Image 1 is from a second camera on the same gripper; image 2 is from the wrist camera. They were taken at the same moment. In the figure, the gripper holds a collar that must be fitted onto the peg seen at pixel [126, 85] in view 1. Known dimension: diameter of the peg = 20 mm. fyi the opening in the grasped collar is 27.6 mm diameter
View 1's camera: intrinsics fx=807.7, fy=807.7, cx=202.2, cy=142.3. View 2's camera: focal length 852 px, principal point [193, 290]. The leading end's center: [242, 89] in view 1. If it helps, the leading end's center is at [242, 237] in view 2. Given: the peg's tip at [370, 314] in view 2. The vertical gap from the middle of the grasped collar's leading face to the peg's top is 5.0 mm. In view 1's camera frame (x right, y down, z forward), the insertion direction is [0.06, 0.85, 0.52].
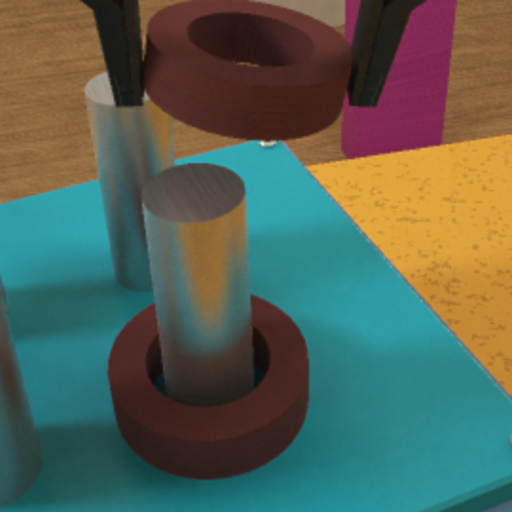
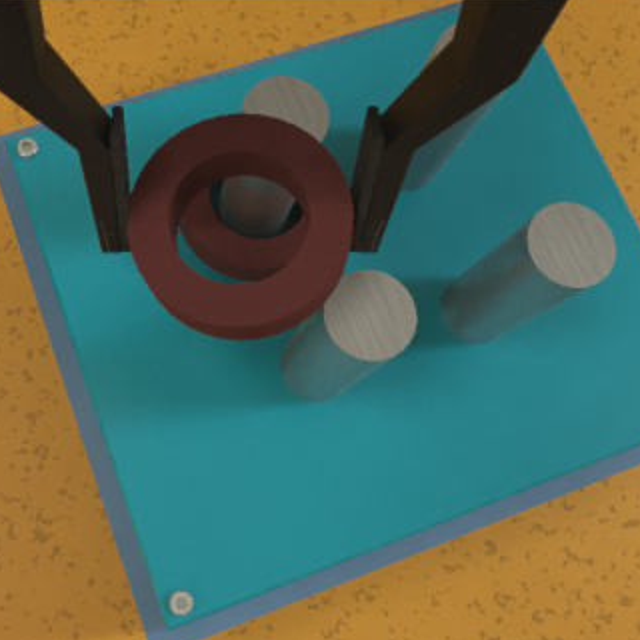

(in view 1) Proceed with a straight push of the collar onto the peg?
Not yet. Tilt the collar's back end 10.6° left, pivoting on its leading end. Shift the collar 27 mm left and 17 mm farther from the camera. Then guide it straight on.
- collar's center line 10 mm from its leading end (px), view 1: [249, 48]
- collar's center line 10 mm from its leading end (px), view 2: [239, 220]
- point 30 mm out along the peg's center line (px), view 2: [414, 272]
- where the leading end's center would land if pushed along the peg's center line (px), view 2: [239, 245]
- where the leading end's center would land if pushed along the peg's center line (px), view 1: [243, 109]
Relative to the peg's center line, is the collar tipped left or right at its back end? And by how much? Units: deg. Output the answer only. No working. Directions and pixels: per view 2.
left, 10.6°
